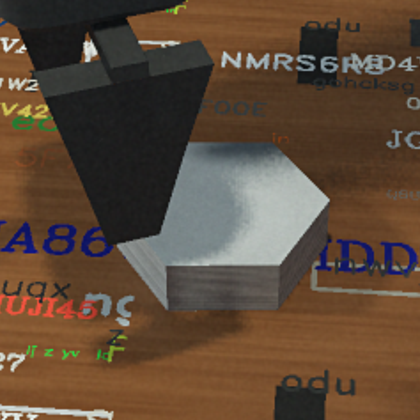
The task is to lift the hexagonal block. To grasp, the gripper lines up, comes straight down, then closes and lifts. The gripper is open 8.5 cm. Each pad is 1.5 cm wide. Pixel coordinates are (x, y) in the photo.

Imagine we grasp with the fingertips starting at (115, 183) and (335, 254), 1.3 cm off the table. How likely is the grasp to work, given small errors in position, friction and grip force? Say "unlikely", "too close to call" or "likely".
likely
